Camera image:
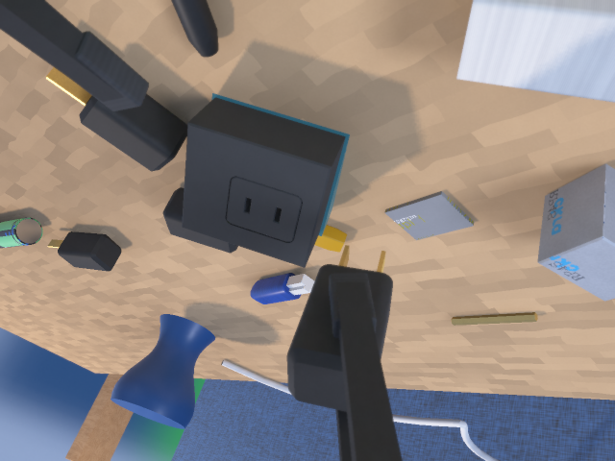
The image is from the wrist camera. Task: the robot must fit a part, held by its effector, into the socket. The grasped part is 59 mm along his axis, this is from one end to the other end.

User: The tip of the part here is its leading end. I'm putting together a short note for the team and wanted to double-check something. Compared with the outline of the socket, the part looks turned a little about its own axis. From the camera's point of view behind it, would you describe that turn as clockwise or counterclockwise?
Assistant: Counterclockwise
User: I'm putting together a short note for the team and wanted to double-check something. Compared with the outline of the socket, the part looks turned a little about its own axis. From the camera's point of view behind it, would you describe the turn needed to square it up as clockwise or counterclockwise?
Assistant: Clockwise
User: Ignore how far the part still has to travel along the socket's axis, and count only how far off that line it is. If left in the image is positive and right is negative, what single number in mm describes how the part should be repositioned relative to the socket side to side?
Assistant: +42 mm
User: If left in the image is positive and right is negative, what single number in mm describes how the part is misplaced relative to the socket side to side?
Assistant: -42 mm
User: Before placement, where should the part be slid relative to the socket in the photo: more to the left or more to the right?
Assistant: It should be slid more to the left.
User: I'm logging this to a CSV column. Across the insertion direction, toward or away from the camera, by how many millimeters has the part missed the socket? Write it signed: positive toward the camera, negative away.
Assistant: 15
